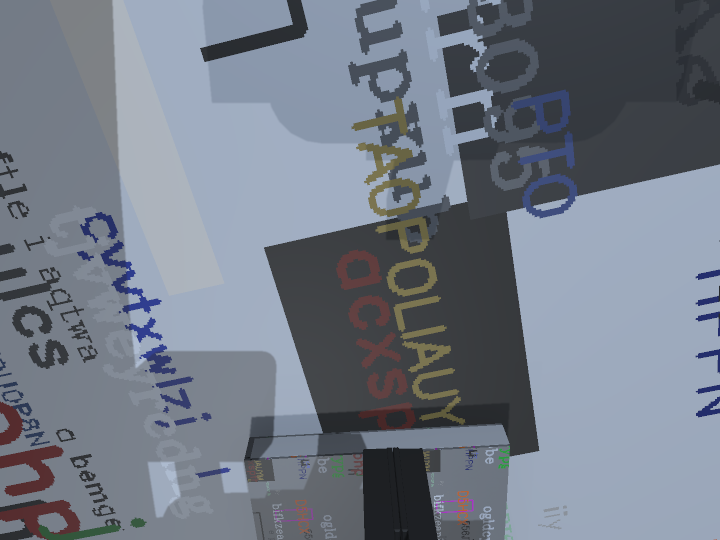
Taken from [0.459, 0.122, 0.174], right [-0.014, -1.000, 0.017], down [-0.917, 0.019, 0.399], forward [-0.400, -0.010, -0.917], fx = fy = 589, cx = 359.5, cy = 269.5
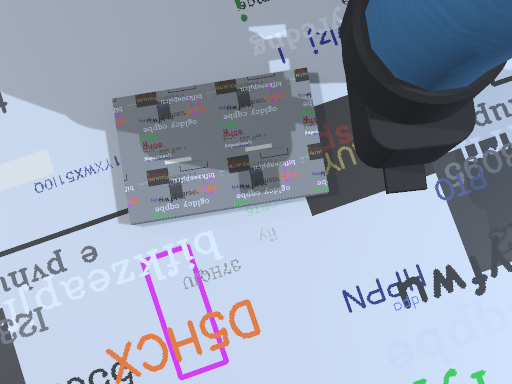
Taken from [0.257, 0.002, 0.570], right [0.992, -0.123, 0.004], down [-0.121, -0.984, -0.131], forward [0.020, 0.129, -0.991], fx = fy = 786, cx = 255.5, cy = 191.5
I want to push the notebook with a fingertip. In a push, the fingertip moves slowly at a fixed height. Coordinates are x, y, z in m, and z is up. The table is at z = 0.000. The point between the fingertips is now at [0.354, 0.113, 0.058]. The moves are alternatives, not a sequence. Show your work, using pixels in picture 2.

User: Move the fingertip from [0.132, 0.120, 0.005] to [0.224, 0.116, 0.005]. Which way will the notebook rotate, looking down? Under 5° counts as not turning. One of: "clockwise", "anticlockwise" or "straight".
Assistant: Center of mass: [220, 146]
Path: [62, 154] to [187, 146]
Looking along the push, its line passes 0.002 m left of the center of mass.
That leaves almost no lever to turn it.
Answer: straight

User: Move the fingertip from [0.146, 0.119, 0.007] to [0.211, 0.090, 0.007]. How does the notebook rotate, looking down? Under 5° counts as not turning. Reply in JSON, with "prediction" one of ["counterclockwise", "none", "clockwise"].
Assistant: Center of mass: [220, 146]
Path: [81, 153] to [173, 182]
Looking along the push, its line passes 0.036 m right of the center of mass.
Pushing on the right turns it counterclockwise.
Answer: {"prediction": "counterclockwise"}
